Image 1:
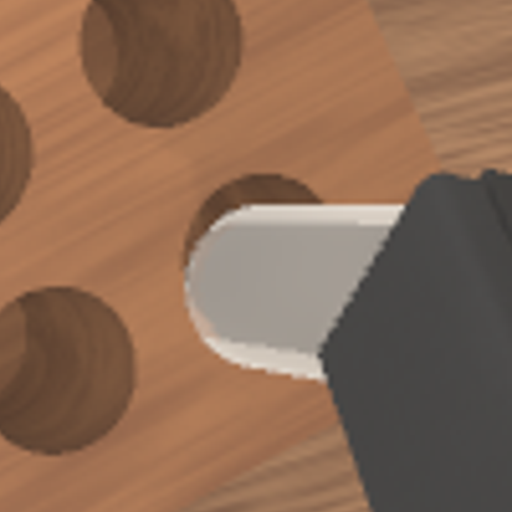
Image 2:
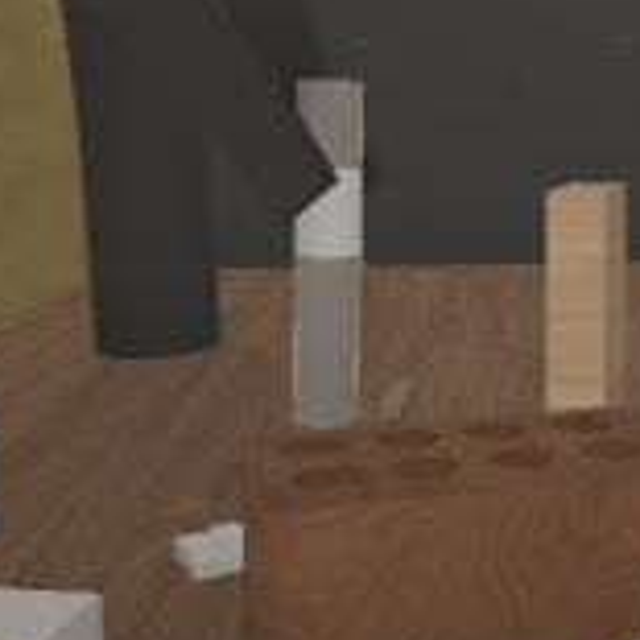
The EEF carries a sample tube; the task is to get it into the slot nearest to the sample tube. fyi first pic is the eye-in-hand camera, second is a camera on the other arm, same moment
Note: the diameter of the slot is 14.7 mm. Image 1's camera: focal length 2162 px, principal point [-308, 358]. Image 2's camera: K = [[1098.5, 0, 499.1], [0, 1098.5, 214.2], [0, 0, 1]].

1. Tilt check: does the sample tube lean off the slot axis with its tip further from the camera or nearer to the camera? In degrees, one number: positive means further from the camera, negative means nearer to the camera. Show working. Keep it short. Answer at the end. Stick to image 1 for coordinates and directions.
If it were straight, the sample tube would be seen about 24° from end-on
It's seen about 22° from end-on
Its back end leans 24 - 22 = 2° nearer to the camera, so its tip points further from the camera
Final answer: 2
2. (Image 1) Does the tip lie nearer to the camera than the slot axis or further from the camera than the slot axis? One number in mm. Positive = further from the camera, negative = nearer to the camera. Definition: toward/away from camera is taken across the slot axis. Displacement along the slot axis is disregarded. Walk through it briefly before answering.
Image 1: tip at [259, 285], slot at [262, 257]
Image 2: tip at [325, 420], slot at [326, 477]
Let g be the gap along the axis, d the offset away from image 1's camera, and s the offset downward in image 1
s ≈ 2.4 mm
In image 1 it looks 0.1 mm out along the axis: 0.4 g + 0.92 d - 0.01 s = 0.1
In image 2 it looks 11.4 mm out along the axis: 0.95 g - 0.27 d + 0.16 s = 11.4
Solving: g = 10.4 mm, d = -4.4 mm
Final answer: -4.4
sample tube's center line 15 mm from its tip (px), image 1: [336, 293]
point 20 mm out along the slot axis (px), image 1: [367, 271]
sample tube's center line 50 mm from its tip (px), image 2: [329, 182]
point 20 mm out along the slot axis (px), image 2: [323, 381]
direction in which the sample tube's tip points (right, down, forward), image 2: [-0.03, 1.00, 0.08]
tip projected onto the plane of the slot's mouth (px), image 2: [326, 469]
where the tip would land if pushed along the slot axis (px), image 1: [210, 277]
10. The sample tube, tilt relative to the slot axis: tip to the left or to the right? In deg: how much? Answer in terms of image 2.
left, 2°
